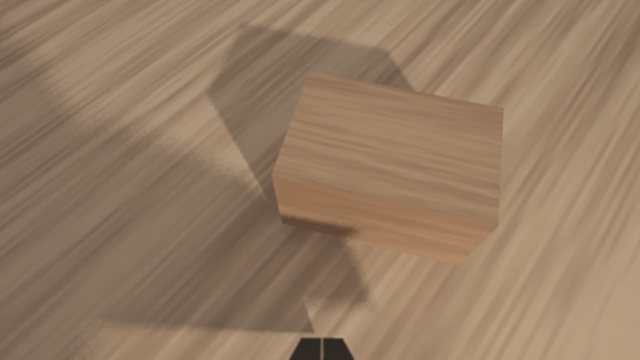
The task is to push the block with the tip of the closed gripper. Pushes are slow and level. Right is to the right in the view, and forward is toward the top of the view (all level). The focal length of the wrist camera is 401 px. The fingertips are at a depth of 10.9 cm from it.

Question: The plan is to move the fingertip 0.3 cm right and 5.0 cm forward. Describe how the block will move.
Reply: It slides, and turns clockwise by about 20° (seen from above).
